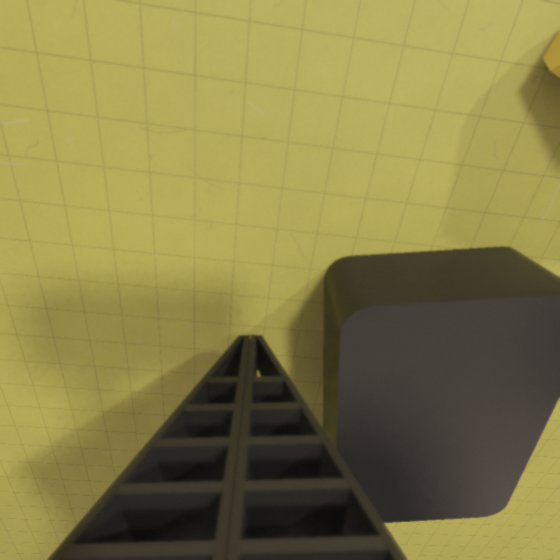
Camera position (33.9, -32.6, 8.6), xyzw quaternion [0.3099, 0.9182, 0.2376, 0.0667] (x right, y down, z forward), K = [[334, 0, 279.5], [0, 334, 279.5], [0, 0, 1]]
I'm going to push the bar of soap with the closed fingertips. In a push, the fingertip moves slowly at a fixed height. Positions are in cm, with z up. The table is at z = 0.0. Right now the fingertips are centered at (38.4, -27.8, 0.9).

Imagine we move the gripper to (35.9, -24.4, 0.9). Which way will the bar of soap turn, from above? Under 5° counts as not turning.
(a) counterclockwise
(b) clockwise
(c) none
c

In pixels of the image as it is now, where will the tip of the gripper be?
(380, 379)

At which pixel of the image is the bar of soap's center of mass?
(421, 398)

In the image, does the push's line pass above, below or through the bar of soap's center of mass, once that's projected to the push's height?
Through it
